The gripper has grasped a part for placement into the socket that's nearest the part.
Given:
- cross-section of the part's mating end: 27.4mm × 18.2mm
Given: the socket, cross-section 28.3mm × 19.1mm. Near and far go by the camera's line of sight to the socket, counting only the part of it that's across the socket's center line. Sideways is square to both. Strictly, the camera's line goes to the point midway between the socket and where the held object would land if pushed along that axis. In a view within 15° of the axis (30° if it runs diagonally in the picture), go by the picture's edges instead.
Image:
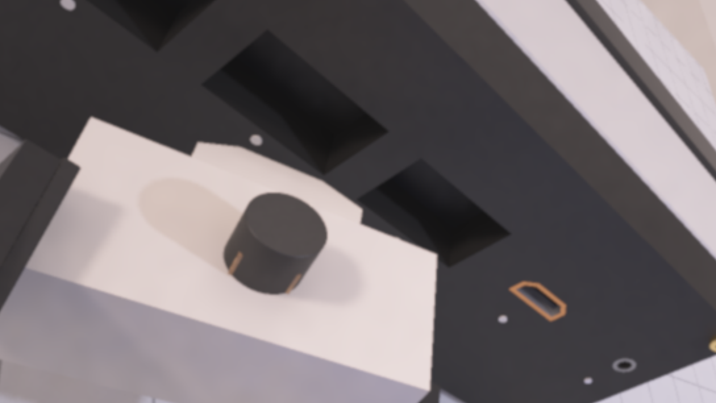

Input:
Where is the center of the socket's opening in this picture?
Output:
[298, 108]
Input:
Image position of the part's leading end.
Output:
[272, 182]
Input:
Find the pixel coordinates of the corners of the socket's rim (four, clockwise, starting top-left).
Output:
[200, 84], [267, 29], [389, 131], [323, 175]
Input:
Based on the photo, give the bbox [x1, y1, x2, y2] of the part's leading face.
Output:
[221, 147, 322, 215]
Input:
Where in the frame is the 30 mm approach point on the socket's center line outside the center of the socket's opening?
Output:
[260, 225]
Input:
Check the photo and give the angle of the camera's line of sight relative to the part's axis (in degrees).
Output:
43°
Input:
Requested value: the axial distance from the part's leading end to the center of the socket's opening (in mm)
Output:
16.2 mm
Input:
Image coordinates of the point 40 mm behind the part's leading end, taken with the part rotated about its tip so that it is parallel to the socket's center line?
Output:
[210, 373]
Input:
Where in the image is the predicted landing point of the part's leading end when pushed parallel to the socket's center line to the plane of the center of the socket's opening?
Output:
[291, 124]
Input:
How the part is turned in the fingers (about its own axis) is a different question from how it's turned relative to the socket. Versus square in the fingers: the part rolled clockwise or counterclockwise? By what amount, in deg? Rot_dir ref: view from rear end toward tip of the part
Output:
counterclockwise, 18°
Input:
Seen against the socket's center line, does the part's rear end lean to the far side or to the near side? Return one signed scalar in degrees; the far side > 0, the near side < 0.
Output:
-4
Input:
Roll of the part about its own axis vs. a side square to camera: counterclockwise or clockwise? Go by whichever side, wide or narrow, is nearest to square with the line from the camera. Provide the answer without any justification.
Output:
clockwise
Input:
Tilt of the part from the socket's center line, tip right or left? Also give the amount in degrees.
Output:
left, 2°
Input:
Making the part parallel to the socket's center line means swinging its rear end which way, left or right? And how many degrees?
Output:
left, 2°
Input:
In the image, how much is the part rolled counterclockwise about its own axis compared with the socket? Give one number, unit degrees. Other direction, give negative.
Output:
18
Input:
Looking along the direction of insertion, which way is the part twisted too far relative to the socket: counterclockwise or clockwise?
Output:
counterclockwise
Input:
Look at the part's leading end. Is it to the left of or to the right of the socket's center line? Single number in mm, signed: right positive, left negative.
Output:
-0.3
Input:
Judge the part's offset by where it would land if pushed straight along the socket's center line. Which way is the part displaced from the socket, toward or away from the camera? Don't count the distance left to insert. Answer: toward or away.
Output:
away
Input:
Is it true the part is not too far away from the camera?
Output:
No
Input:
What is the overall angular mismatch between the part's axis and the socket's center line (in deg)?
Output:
4°
